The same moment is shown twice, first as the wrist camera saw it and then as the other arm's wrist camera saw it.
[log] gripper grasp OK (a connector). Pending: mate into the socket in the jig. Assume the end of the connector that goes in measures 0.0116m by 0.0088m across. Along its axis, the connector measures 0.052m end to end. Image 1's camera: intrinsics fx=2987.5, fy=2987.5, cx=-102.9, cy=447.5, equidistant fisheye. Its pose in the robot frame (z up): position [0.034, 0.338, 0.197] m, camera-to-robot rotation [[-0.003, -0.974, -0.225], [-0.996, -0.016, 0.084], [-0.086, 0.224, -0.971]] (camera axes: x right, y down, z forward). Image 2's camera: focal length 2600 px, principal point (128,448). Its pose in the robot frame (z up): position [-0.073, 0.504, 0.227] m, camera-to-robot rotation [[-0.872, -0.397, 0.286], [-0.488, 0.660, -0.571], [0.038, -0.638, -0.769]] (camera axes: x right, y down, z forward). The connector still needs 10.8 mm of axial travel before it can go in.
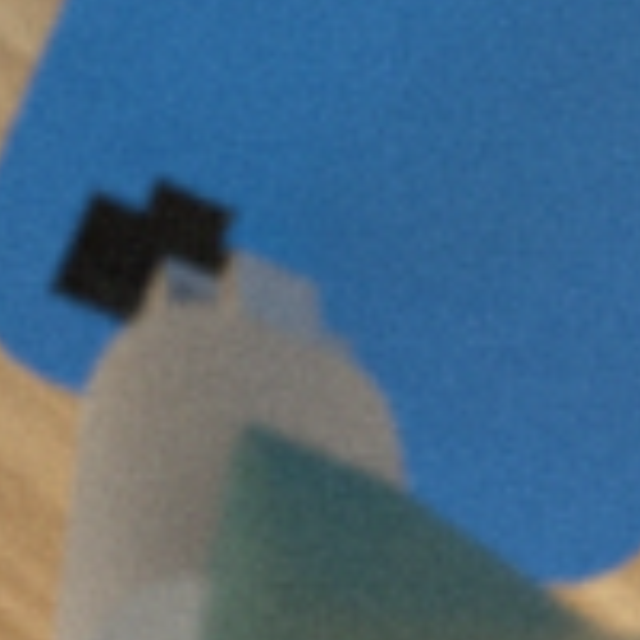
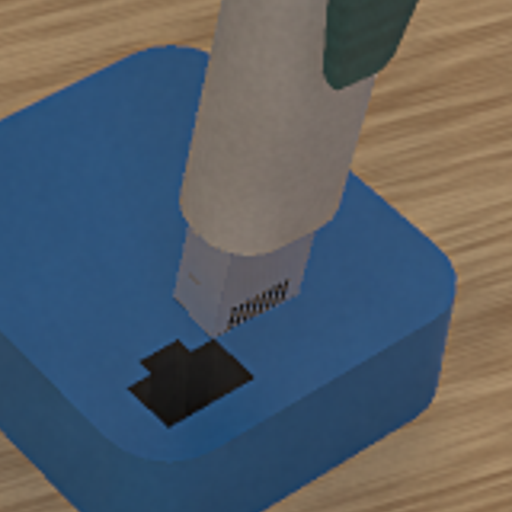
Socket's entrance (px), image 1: (160,278)
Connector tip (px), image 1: (235,348)
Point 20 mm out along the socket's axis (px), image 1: (160,340)
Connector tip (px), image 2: (235,296)
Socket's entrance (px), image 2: (191,382)
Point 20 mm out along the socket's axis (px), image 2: (202,253)
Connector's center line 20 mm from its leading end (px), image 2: (267,168)
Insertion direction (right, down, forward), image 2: [-0.04, 0.64, 0.77]
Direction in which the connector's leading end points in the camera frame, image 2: [-0.13, 0.59, 0.80]
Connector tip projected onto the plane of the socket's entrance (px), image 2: (228,364)
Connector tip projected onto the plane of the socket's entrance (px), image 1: (230,315)
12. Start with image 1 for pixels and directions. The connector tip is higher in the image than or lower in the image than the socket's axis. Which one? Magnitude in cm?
0.2 cm lower
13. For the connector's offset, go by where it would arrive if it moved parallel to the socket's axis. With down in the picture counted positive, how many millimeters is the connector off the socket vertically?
2 mm
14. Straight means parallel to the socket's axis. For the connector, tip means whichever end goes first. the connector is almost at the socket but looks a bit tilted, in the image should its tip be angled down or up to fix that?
its tip should be angled down.
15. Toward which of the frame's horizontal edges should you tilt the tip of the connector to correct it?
Toward the bottom edge
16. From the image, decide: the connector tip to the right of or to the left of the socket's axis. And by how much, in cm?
0.4 cm right
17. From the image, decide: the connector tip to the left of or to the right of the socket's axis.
Right
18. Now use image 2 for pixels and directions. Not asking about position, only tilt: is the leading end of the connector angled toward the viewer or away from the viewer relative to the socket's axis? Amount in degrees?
3° away
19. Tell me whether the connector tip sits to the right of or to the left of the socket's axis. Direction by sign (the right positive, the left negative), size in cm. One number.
0.4
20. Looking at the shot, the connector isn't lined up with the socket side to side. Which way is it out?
Right
